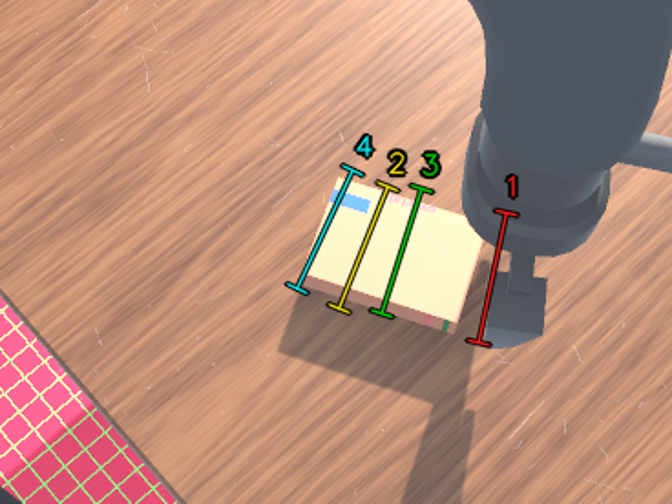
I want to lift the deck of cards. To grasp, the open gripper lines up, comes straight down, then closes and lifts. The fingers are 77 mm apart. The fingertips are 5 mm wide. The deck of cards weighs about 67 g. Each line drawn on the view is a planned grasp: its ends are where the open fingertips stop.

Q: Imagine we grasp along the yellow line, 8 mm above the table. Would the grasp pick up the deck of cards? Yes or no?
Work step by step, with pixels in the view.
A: Open fingertips: [339, 308] and [387, 186]
Way in: clear.
The fingers overlap it by 9 mm from their tips.
Width at the pads: 59 mm
Once gripped, the pads press on it head-on.
Weight: about 67 g
Center of mass: [394, 254], 17 mm horizontally from the middle of where it's gripped
The pads can hold that.
Answer: Yes
